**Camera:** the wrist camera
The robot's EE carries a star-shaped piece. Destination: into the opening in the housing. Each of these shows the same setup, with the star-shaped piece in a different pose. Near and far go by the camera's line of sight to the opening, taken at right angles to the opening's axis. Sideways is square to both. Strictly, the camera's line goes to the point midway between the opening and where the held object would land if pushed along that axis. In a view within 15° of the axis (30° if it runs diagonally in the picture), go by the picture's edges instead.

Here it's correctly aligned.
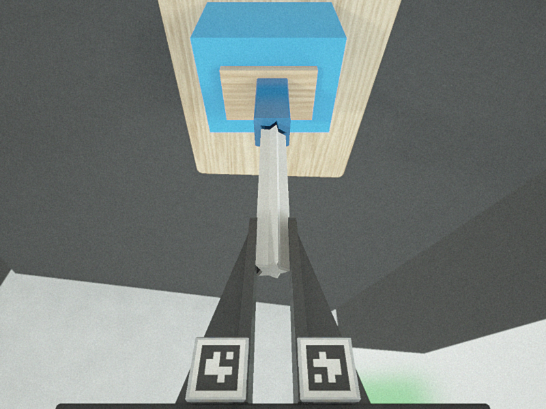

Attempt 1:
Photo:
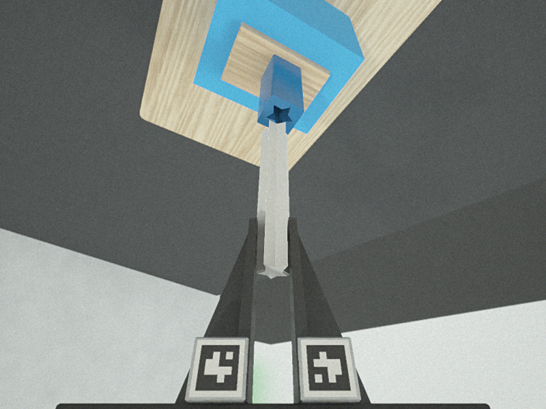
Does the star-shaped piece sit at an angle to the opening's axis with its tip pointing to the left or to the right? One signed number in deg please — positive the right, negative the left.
0

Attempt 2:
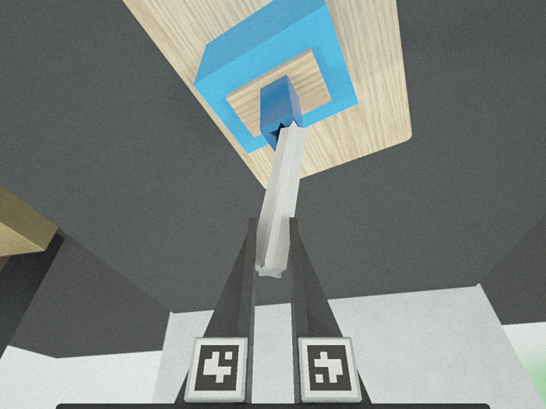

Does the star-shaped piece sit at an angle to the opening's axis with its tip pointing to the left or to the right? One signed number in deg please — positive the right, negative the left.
12

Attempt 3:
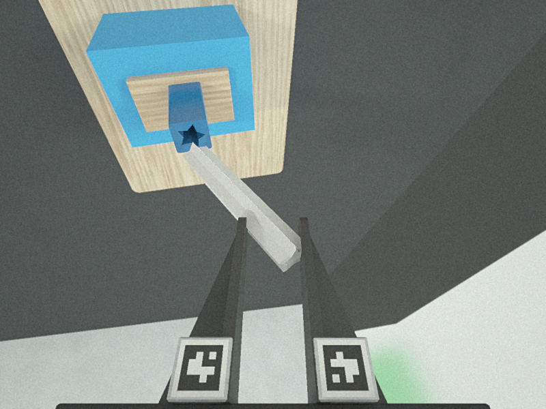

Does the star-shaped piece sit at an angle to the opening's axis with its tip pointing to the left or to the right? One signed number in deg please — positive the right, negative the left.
-23

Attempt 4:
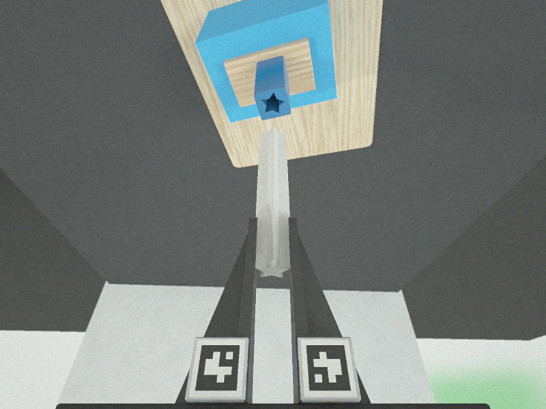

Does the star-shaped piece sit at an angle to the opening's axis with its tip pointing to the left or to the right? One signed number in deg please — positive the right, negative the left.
0

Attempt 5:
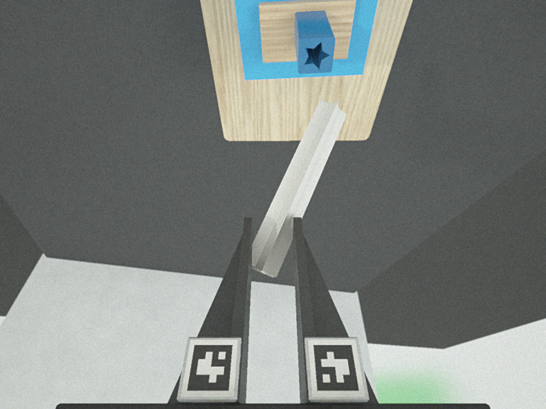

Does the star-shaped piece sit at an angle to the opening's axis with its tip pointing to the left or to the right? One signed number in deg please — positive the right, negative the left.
31

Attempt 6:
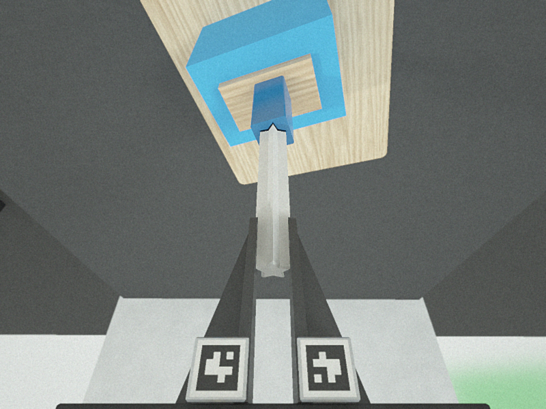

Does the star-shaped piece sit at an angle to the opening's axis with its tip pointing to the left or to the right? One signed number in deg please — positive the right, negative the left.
0

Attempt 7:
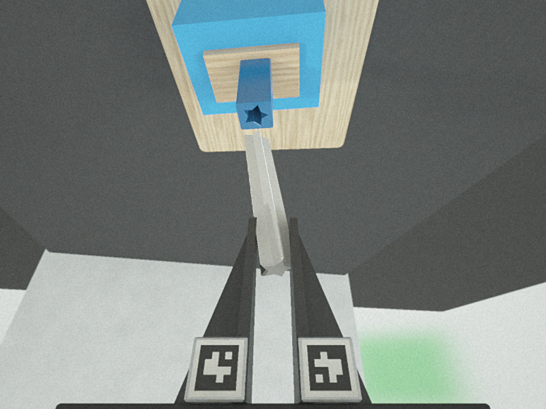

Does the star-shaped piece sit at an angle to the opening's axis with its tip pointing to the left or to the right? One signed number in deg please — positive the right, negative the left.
-7
